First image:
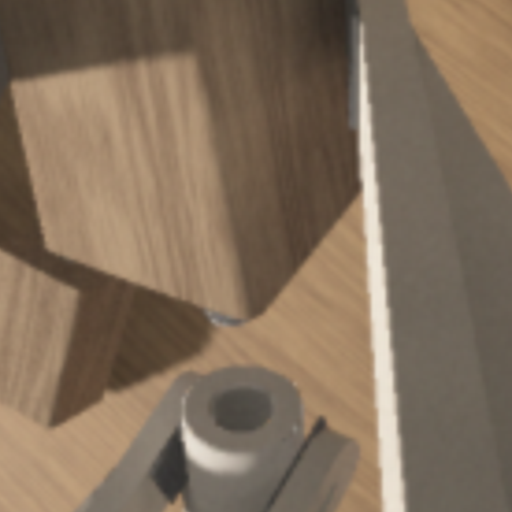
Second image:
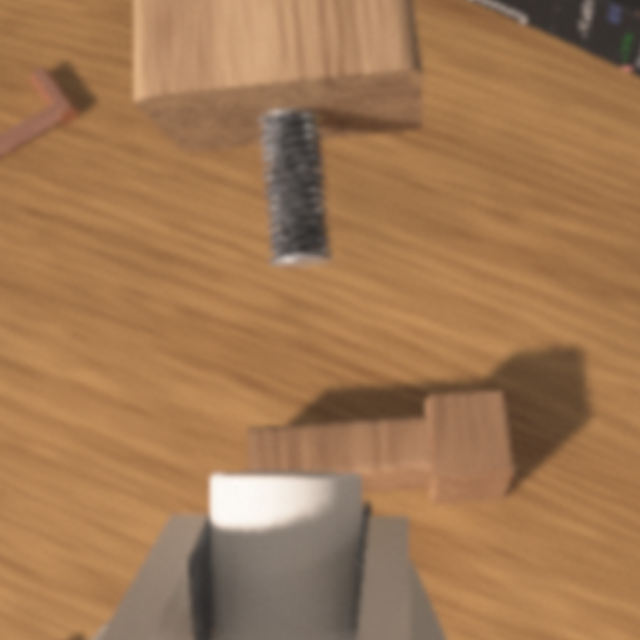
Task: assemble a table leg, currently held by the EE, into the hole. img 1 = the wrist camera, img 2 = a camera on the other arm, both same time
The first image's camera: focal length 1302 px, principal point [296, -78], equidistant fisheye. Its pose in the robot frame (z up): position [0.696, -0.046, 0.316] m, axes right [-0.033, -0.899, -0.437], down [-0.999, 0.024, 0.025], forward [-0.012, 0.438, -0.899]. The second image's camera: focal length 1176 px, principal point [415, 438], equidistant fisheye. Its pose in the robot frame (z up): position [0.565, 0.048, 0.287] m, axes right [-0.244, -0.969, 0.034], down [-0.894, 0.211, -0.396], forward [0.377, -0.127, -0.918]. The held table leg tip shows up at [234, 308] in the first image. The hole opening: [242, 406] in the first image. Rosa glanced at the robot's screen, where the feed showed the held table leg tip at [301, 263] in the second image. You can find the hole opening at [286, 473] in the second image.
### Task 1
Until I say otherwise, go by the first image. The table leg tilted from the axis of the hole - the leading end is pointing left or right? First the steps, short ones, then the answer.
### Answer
Leading end at [234, 308]
30 mm back along its center line: [200, 136]
If it were straight, that would be at [223, 135]
The difference has a component of 23.3 px left
At about 8.06 px/mm, that's 23.3 / 8.06 = 2.9 mm
Its tail end leans asin(2.9 / 30) = 6° that way, so its leading end points right
Answer: right
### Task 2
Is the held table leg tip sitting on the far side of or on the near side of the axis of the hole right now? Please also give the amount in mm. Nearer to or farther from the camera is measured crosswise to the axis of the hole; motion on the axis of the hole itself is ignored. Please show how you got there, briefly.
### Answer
The first image: leading end at [234, 308], hole at [242, 406]
The second image: leading end at [301, 263], hole at [286, 473]
Let g be the gap along the axis, d the offset away from the first image's camera, and s the offset to the right in the first image
s ≈ -0.2 mm
In the first image it looks 13.8 mm out along the axis: 0.66 g + 0.75 d = 13.8
In the second image it looks 25.6 mm out along the axis: 1.0 g + 0.03 d + 0.02 s = 25.6
Solving: g = 25.7 mm, d = -4.2 mm
Answer: 4.2 mm to the near side
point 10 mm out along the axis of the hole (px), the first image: [239, 363]
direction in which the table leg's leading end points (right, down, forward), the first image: [0.11, 0.88, 0.46]
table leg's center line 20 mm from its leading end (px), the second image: [289, 105]
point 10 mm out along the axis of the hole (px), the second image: [286, 393]
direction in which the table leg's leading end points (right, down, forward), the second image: [0.09, 0.99, 0.05]
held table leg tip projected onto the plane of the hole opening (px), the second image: [301, 474]
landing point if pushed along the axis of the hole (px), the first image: [242, 427]
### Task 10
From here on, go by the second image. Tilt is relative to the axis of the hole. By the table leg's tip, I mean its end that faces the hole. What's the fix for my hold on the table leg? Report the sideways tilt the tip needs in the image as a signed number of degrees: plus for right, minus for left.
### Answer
-5°
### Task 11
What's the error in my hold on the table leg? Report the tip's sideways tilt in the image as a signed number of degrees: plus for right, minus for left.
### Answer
5°
